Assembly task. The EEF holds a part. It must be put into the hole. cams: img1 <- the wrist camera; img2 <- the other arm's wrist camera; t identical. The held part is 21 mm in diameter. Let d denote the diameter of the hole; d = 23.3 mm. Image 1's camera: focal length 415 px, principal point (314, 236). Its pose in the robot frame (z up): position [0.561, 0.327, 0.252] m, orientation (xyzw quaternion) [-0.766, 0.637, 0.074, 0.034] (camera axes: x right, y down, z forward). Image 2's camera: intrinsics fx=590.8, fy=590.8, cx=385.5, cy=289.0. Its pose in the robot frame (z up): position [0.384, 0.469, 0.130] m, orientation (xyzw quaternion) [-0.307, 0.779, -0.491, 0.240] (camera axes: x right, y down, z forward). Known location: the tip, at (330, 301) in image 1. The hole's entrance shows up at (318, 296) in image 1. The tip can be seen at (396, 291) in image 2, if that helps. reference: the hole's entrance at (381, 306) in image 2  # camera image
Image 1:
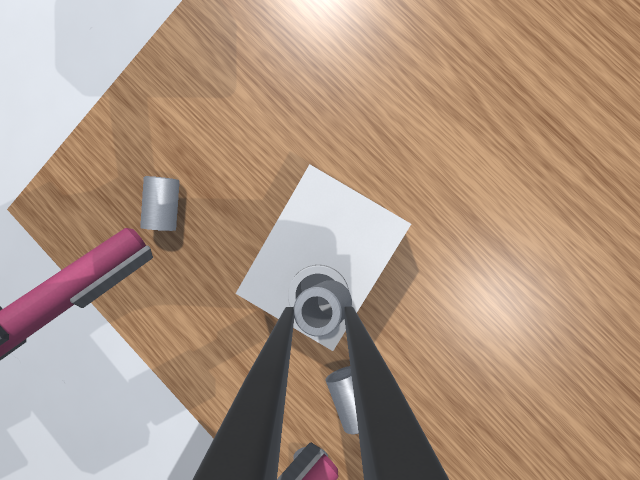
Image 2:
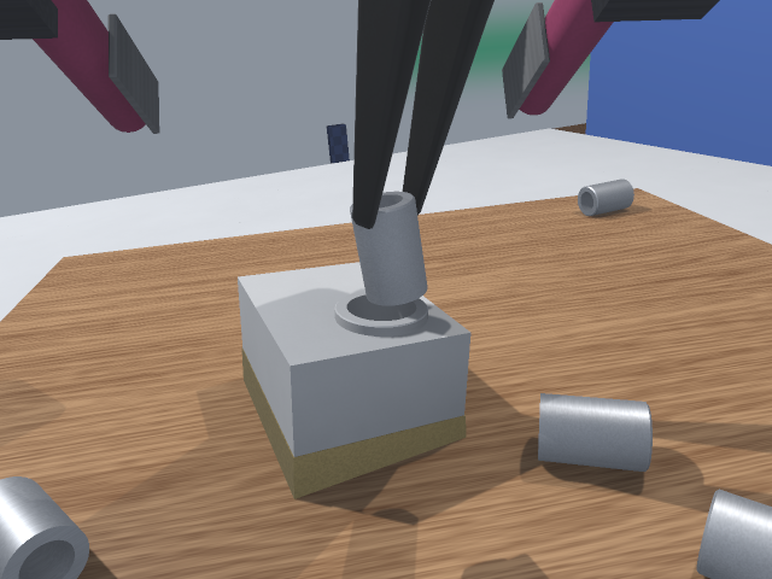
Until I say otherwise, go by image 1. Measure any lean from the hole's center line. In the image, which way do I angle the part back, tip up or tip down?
Tip up

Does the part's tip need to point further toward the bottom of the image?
No
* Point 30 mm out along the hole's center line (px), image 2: (383, 218)

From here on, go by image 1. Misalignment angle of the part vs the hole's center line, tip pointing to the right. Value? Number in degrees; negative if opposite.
9.1

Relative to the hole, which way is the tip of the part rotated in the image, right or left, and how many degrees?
Right, 9.1 degrees
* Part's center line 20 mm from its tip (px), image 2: (387, 236)

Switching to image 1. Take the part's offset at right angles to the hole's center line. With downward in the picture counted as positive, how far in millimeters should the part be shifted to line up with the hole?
-2 mm

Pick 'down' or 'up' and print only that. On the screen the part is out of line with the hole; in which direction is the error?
down
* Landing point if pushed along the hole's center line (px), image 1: (331, 299)
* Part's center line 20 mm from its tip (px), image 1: (322, 307)
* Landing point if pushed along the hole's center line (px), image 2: (396, 301)
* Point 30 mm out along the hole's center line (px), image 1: (314, 312)

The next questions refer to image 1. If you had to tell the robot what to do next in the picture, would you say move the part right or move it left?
I'd say move it left.

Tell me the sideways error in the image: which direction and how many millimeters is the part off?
Right, 7 mm

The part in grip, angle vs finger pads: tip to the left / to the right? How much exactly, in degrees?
Right, 12.5 degrees

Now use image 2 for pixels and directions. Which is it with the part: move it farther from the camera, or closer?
Move it closer to the camera, 4 mm.

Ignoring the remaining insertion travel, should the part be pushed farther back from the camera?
No.
